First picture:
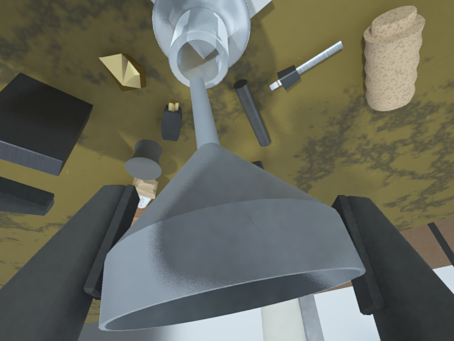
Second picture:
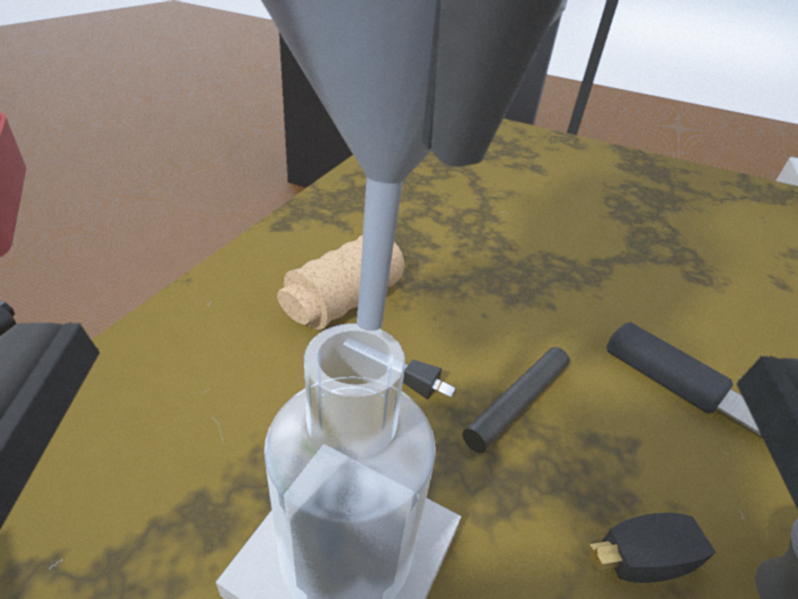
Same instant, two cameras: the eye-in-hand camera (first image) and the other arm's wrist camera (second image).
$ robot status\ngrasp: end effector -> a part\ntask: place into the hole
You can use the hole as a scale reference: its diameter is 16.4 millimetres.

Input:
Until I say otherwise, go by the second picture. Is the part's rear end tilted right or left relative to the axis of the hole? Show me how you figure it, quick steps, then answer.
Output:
Tip at [369, 324]
50 mm back along its center line: [397, 61]
If it were straight, that would be at [386, 70]
The difference has a component of 12.2 px right
At about 6.49 px/mm, that's 12.2 / 6.49 = 1.9 mm
Its rear end leans asin(1.9 / 50) = 2° that way, so its tip points left
Answer: right
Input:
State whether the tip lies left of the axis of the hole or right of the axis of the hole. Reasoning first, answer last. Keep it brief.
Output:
Tip at [369, 324], hole at [355, 356]
Gap along the axis ≈ 9.1 mm
Pushed straight in, it lands at [367, 355]
Its miss has a component of 12.3 px right
Scale that way ≈ 4.56 px/mm
Offset = 12.3 / 4.56 = 2.7 mm
Answer: right
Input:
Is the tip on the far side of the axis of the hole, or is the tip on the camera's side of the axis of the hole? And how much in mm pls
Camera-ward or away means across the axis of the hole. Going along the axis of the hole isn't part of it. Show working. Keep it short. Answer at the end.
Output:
The second picture: tip at [369, 324], hole at [355, 356]
The first picture: tip at [196, 82], hole at [199, 62]
Let g be the gap along the axis, d the offset away from the second picture's camera, and s the offset to the right in the second picture
s ≈ 2.7 mm
In the second picture it looks 6.7 mm out along the axis: 0.7 g + 0.71 d - 0.01 s = 6.7
In the first picture it looks -0.1 mm across the axis (right is positive): 0.98 d - 0.21 s = -0.1
Solving: g = 9.1 mm, d = 0.5 mm
Answer: far side, 0.5 mm
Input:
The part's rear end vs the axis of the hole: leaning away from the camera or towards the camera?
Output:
away
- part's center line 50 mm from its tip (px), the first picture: [220, 211]
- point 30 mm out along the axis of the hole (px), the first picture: [194, 112]
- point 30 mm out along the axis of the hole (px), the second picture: [360, 239]
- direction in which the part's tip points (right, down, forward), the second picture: [-0.12, 0.87, 0.47]
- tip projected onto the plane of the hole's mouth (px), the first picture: [198, 69]
